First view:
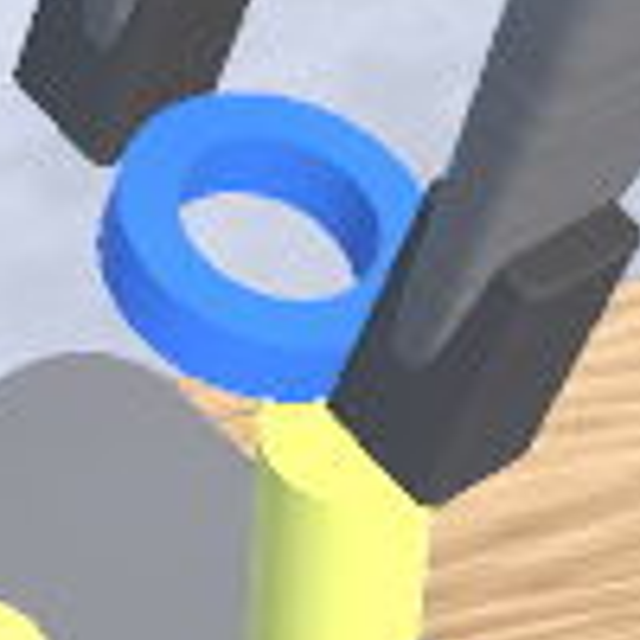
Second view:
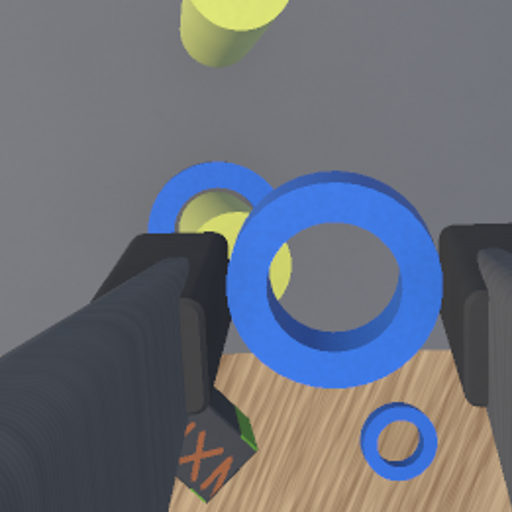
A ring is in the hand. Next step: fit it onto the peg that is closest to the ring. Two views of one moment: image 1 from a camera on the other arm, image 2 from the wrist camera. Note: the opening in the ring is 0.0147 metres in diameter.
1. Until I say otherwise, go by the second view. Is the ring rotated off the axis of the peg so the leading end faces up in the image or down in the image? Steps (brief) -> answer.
Leading end at (334, 271)
10 mm back along its center line: (334, 299)
If it were straight, that would be at (349, 282)
The difference has a component of 17.7 px down in the image
At about 9.56 px/mm, that's 17.7 / 9.56 = 1.9 mm
Its tail end leans asin(1.9 / 10) = 11° that way, so its leading end points up in the image
Answer: Up
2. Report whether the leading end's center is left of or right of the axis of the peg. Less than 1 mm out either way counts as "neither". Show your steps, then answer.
Leading end at (334, 271), peg at (237, 265)
Gap along the axis ≈ 7.5 mm
Pushed straight on, it lands at (324, 263)
Its miss has a component of 86.7 px right
Scale that way ≈ 8.33 px/mm
Offset = 86.7 / 8.33 = 10.4 mm
Answer: Right
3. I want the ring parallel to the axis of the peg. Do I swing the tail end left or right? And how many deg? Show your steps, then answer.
Leading end at (334, 271)
10 mm back along its center line: (334, 299)
If it were straight, that would be at (349, 282)
The difference has a component of 14.0 px left
At about 9.5 px/mm, that's 14.0 / 9.5 = 1.5 mm
Its tail end leans asin(1.5 / 10) = 9° that way, so its leading end points right
Answer: Right, 9 degrees
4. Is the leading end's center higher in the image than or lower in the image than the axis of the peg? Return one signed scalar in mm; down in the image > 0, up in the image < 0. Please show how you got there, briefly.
Leading end at (334, 271), peg at (237, 265)
Gap along the axis ≈ 7.5 mm
Pushed straight on, it lands at (324, 263)
Its miss has a component of 0.6 px up in the image
Scale that way ≈ 8.33 px/mm
Offset = 0.6 / 8.33 = 0.1 mm
Answer: -0.1
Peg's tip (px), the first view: (348, 429)
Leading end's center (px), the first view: (255, 272)
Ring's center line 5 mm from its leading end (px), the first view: (275, 227)
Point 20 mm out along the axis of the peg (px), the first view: (363, 245)
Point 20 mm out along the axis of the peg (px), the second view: (250, 288)
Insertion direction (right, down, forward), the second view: [-0.14, -0.06, 0.99]
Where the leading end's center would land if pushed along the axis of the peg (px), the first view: (252, 339)
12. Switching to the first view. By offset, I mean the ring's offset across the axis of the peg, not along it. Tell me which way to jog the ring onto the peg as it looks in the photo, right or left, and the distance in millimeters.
Right, 7.2 millimeters
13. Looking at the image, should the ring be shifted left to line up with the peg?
No
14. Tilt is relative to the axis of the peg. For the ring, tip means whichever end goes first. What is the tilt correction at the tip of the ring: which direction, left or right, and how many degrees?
Right, 14°
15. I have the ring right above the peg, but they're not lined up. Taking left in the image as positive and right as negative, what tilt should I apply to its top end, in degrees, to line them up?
14°
